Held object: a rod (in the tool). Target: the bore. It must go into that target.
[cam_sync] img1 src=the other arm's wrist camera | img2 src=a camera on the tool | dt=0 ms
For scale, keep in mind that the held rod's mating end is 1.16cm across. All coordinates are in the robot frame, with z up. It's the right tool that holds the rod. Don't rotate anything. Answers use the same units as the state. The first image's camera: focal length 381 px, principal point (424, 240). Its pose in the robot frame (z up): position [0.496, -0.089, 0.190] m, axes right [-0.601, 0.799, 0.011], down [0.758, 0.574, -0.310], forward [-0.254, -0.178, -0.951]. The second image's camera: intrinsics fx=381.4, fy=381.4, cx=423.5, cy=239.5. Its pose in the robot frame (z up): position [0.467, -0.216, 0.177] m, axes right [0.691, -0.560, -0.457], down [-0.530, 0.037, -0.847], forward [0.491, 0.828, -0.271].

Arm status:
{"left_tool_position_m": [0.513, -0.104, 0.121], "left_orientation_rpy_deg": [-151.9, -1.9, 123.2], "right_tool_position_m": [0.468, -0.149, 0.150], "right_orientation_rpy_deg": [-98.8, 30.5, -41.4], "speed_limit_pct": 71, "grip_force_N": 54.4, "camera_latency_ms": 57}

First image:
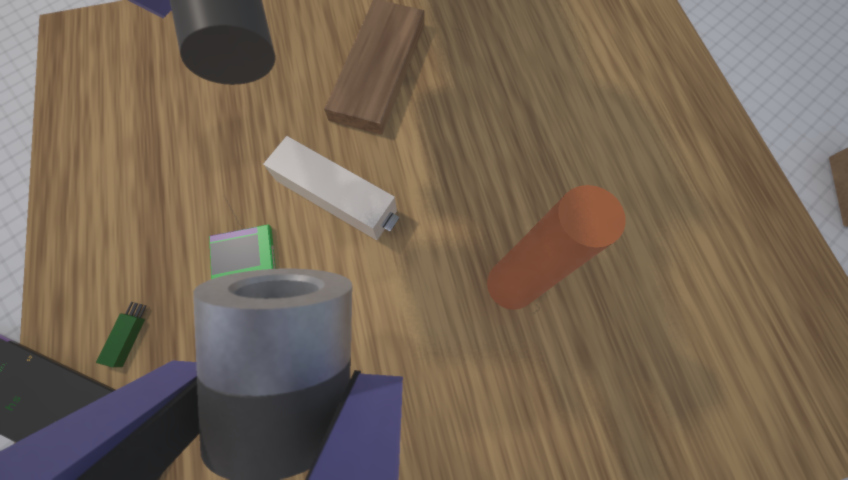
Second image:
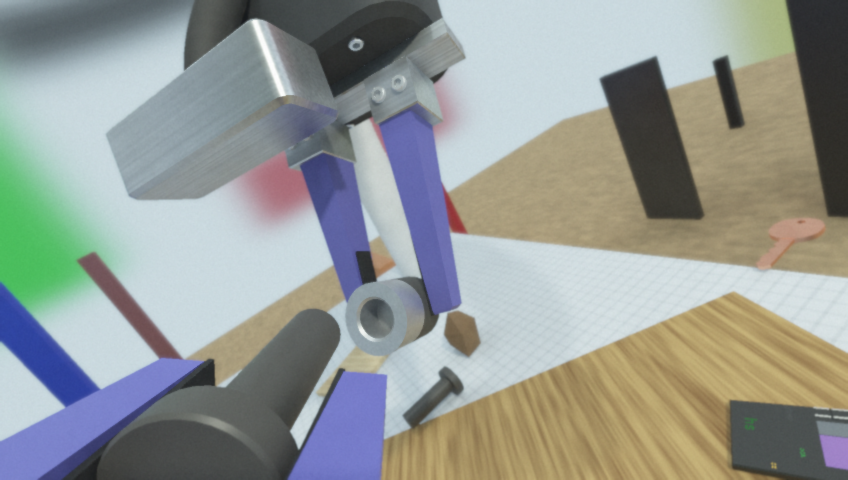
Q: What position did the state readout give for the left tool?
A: [0.513, -0.104, 0.121]
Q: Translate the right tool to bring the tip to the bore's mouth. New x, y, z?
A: [0.488, -0.129, 0.135]
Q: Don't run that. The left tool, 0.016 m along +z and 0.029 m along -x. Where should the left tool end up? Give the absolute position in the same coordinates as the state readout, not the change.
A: [0.484, -0.104, 0.137]
